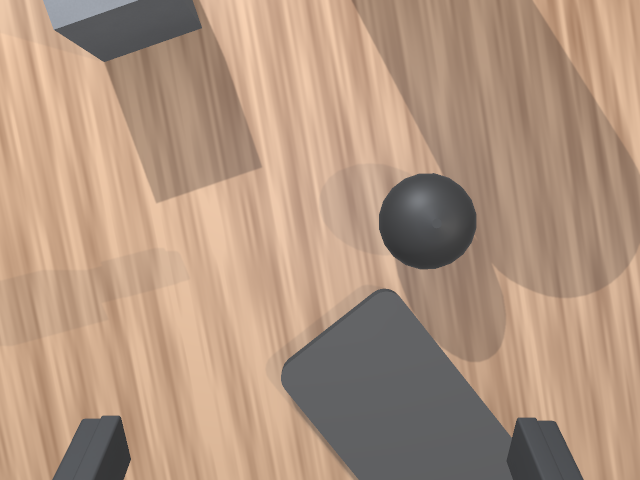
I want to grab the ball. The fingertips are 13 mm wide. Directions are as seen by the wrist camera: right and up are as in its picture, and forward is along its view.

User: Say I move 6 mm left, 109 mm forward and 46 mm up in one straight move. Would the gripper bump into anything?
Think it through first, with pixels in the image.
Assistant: Path of the gripper's tip: [318, 438] to [306, 250]
Height above the table: 132 mm to 20 mm
After 102 mm, a finger hits the ball at [430, 251].
Answer: Yes.

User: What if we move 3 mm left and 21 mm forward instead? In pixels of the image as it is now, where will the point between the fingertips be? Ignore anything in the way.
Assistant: [309, 412]

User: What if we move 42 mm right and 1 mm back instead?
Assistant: [486, 439]

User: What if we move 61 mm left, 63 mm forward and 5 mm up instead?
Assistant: [153, 362]

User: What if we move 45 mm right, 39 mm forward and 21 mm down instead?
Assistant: [456, 459]
